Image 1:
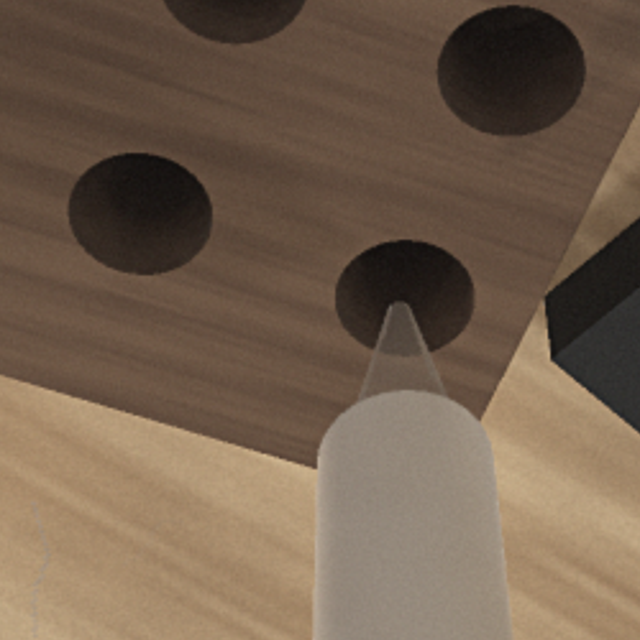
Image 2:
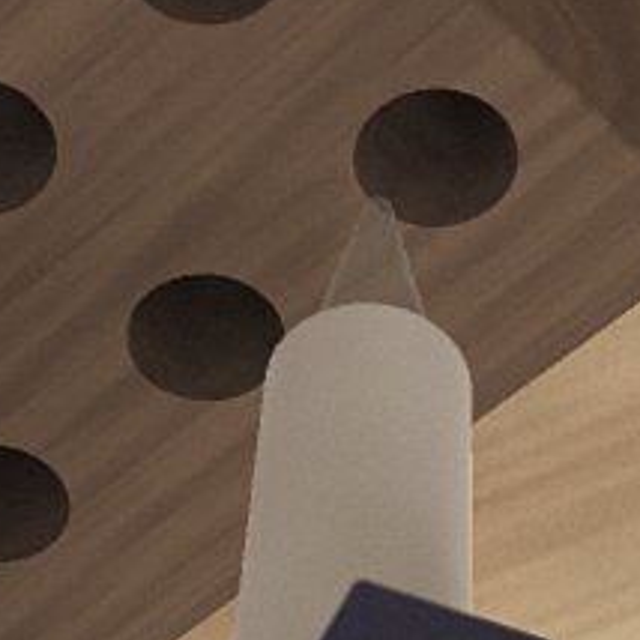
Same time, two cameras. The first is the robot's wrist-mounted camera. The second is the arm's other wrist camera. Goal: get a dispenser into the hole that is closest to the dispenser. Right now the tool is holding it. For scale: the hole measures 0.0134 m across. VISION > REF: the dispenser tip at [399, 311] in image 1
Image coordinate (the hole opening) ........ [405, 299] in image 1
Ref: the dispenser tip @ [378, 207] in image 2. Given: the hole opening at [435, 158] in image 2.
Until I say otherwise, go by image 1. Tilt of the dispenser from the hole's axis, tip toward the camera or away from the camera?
away
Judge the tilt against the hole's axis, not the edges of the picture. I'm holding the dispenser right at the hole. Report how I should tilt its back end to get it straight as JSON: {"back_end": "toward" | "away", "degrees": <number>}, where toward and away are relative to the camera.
{"back_end": "away", "degrees": 2.9}
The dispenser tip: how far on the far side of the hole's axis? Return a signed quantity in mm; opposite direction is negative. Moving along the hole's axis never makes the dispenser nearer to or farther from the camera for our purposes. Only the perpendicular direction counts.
-5
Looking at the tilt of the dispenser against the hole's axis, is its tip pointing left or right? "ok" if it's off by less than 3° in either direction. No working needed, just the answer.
ok
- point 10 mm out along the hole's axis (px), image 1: [405, 361]
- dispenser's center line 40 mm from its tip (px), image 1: [411, 606]
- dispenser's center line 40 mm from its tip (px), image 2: [358, 558]
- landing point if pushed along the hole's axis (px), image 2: [377, 141]
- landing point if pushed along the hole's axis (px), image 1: [399, 255]
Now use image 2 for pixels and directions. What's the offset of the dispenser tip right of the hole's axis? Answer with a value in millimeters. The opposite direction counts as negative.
-5
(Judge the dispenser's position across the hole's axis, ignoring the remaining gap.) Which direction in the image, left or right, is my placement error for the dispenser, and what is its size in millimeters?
Left, 5 mm
